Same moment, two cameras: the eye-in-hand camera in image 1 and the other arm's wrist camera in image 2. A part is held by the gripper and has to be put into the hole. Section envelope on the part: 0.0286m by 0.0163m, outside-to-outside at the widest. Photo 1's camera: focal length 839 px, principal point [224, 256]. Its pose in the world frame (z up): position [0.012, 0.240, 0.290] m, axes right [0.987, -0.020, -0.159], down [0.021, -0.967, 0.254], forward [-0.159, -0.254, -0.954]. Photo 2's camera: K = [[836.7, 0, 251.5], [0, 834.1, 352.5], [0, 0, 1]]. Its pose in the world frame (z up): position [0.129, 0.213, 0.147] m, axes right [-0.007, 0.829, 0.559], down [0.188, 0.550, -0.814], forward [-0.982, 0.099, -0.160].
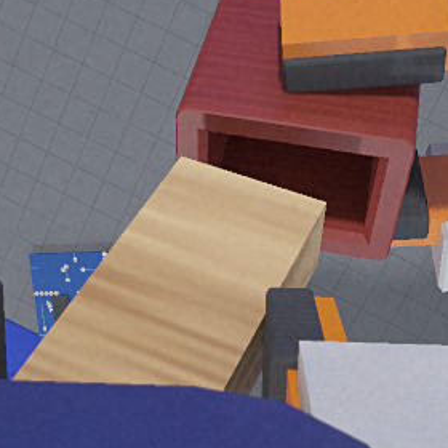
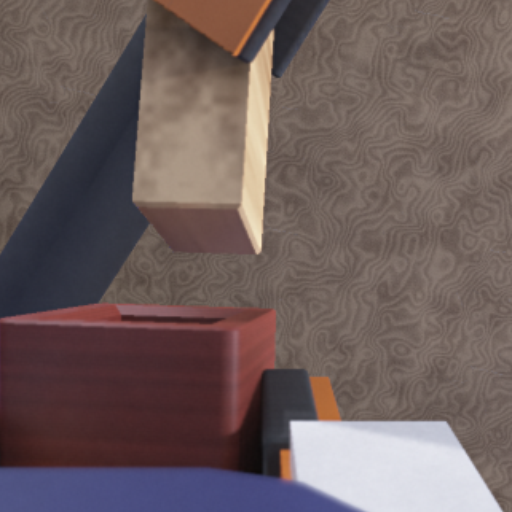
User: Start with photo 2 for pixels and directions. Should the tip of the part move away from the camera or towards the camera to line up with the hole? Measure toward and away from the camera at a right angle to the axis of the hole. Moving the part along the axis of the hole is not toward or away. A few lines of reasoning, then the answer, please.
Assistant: Photo 2: tip at [202, 232], hole at [156, 313]
Photo 1: tip at [251, 208], hole at [286, 189]
Let g be the gap along the axis, d the offset away from photo 2's camera, and s the offset to the right in photo 2
s ≈ 7.2 mm
In photo 2 it looks 13.2 mm out along the axis: 1.0 g + 0.07 d = 13.2
In photo 1 it looks -5.7 mm across the axis (right is positive): -0.96 d - 0.29 s = -5.7
Solving: g = 12.9 mm, d = 3.8 mm
So: towards
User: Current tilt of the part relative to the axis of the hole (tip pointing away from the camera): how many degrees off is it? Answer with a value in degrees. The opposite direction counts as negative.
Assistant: -13
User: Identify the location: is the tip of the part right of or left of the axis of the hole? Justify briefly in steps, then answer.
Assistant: Tip at [202, 232], hole at [156, 313]
Gap along the axis ≈ 13.0 mm
Pushed straight in, it lands at [201, 312]
Its miss has a component of 44.8 px right
Scale that way ≈ 6.21 px/mm
Offset = 44.8 / 6.21 = 7.2 mm
So: right
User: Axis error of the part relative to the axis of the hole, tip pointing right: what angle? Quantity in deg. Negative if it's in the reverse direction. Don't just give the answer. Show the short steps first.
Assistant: Tip at [202, 232]
30 mm back along its center line: [214, 58]
If it were straight, that would be at [205, 42]
The difference has a component of 10.0 px right
At about 6.15 px/mm, that's 10.0 / 6.15 = 1.6 mm
Its back end leans asin(1.6 / 30) = 3° that way, so its tip points left
So: -3
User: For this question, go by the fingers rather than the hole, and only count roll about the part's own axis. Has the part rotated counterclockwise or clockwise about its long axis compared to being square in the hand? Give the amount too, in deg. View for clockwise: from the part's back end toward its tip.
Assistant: 0°
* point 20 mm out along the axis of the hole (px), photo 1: [270, 262]
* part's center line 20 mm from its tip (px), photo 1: [205, 281]
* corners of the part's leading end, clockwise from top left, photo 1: [186, 157], [323, 201], [316, 258], [187, 214]
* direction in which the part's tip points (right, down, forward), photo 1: [0.42, -0.67, 0.61]
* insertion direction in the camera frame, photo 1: [0.20, -0.73, 0.65]
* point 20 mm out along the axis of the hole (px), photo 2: [157, 185]
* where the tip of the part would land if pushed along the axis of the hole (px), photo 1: [263, 163]
